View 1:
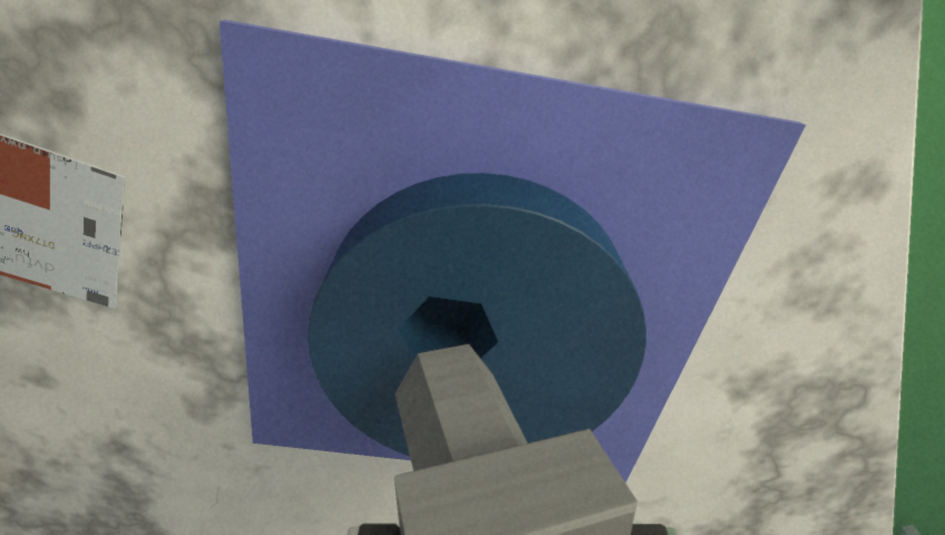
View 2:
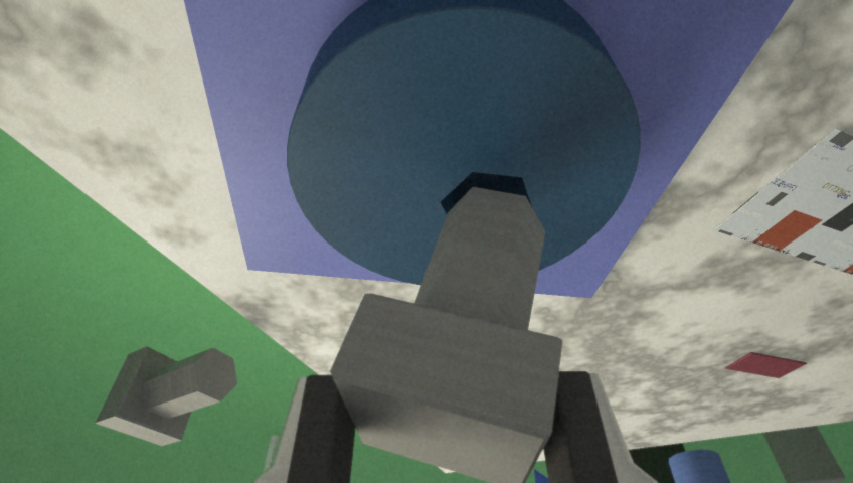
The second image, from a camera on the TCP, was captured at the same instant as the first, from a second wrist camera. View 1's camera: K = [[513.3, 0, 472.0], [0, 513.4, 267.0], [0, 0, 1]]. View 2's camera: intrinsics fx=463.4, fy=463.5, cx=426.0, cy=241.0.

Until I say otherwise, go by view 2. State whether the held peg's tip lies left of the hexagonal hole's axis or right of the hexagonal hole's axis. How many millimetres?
right, 1.8 mm
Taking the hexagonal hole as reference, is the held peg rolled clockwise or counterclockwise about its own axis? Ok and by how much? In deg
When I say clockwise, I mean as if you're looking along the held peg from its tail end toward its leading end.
counterclockwise, 9 degrees
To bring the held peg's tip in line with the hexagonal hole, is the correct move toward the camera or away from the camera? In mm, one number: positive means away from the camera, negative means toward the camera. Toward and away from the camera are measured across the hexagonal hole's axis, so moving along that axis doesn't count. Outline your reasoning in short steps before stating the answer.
View 2: leading end at (495, 222), hexagonal hole at (487, 206)
View 1: leading end at (444, 383), hexagonal hole at (448, 335)
Let g be the gap along the axis, d the offset away from view 2's camera, and s the offset to the right in view 2
s ≈ 1.8 mm
In view 2 it looks 4.9 mm out along the axis: 0.69 g + 0.72 d - 0.01 s = 4.9
In view 1 it looks 14.0 mm out along the axis: 0.63 g - 0.76 d + 0.18 s = 14.0
Solving: g = 13.9 mm, d = -6.5 mm
Final answer: 6.5
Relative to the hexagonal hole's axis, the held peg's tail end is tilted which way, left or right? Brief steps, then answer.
Leading end at (495, 222)
50 mm back along its center line: (452, 379)
If it were straight, that would be at (517, 382)
The difference has a component of 64.2 px left
At about 4.45 px/mm, that's 64.2 / 4.45 = 14.4 mm
Its tail end leans asin(14.4 / 50) = 17° that way, so its leading end points right
Final answer: left
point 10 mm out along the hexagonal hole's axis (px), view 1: (447, 357)
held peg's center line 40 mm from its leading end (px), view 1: (487, 498)
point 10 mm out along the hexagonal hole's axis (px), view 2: (489, 229)
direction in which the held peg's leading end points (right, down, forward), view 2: [0.28, -0.74, 0.61]
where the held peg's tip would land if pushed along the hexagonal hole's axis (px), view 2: (490, 191)
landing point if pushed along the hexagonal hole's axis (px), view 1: (447, 352)
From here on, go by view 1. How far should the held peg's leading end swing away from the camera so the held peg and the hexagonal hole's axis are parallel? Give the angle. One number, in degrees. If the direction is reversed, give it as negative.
-4
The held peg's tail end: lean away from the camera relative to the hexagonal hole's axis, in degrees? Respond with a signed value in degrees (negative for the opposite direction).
-4
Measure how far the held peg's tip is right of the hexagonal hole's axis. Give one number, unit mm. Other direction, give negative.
-0.2
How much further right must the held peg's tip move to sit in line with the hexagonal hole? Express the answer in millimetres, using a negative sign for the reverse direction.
0.2
